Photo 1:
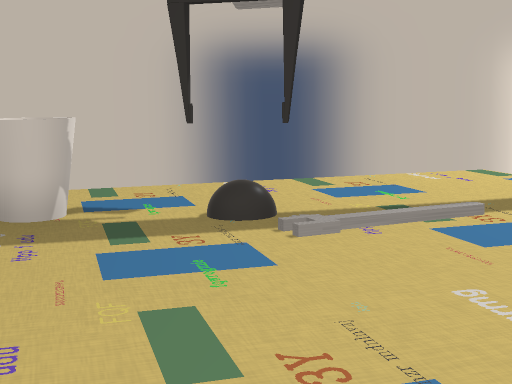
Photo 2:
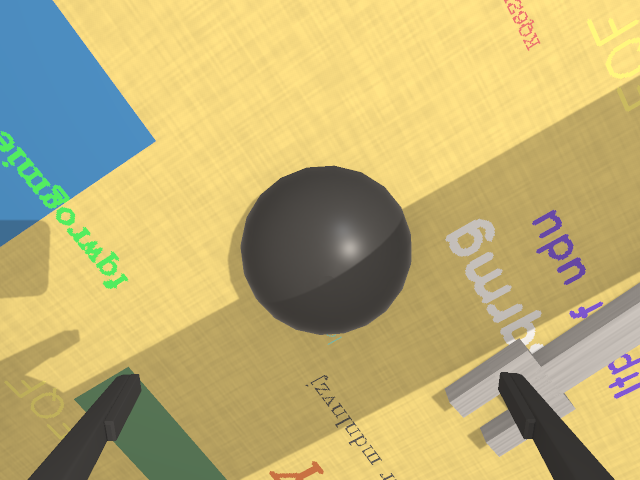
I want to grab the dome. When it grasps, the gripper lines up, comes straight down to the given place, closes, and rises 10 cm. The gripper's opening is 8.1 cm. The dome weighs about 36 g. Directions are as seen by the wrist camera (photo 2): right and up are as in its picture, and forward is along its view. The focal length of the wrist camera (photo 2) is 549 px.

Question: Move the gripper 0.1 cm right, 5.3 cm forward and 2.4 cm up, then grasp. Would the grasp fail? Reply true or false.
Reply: true

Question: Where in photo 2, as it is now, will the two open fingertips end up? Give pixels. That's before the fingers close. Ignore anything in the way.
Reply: [198, 264] and [448, 263]

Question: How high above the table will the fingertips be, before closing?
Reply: 2.1 cm

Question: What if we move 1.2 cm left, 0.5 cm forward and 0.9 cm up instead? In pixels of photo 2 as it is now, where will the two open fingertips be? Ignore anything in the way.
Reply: [95, 339] and [439, 338]

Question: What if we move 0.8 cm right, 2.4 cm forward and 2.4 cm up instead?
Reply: [199, 270] and [499, 269]

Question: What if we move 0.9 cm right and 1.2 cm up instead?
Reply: [182, 326] and [540, 325]

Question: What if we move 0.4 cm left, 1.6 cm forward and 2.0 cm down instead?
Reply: [144, 443] and [461, 442]

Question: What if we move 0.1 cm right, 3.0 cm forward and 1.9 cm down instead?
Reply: [178, 423] and [467, 421]

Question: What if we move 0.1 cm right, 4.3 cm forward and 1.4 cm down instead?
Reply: [191, 389] and [456, 388]
